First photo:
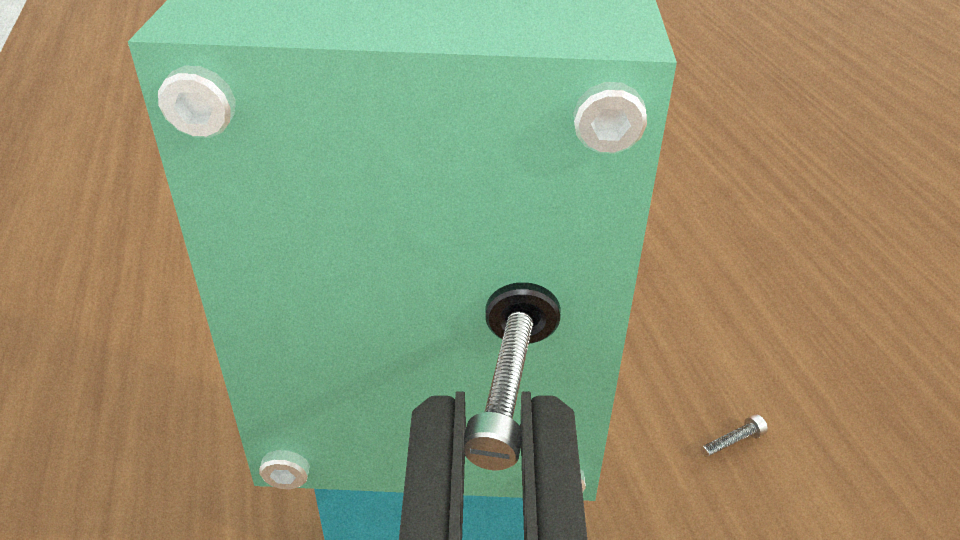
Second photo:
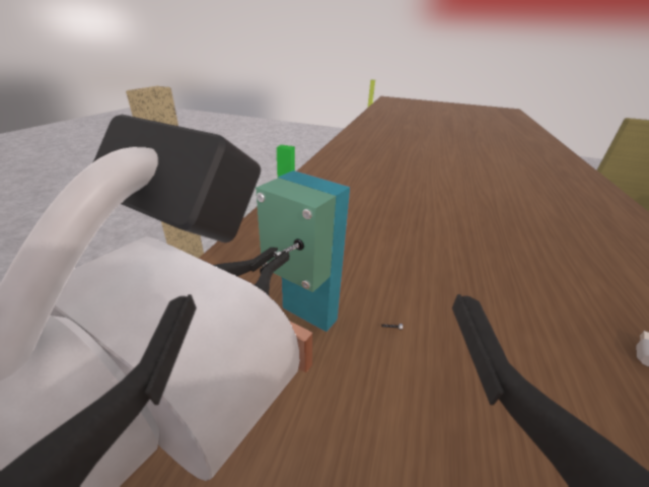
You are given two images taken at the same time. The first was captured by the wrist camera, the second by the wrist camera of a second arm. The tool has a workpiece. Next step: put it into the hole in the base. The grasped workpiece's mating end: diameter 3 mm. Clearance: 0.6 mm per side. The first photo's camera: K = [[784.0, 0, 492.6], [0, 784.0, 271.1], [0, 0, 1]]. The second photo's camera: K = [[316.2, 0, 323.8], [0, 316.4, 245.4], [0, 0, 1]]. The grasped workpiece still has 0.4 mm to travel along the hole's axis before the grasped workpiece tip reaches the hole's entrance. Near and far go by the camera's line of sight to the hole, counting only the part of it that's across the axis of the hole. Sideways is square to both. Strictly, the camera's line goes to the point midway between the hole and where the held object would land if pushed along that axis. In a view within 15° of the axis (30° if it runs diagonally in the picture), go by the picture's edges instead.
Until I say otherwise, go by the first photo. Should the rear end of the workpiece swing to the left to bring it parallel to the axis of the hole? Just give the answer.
No
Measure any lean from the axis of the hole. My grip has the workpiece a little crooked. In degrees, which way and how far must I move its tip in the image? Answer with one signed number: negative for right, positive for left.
8.5°
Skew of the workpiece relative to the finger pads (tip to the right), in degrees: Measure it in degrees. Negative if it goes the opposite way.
10.5
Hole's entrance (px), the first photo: (522, 319)
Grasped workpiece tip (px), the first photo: (520, 320)
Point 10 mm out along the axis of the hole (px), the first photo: (522, 384)
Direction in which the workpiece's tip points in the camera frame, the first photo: [0.18, -0.63, 0.76]
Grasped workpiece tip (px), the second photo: (297, 245)
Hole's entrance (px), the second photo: (298, 245)
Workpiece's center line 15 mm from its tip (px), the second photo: (280, 253)
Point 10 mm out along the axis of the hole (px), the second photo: (288, 251)
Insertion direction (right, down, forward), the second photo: [0.56, -0.44, 0.71]
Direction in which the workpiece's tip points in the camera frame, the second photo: [0.67, -0.38, 0.63]
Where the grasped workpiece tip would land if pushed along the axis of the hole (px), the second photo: (297, 244)
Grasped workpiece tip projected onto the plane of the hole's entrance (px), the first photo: (520, 318)
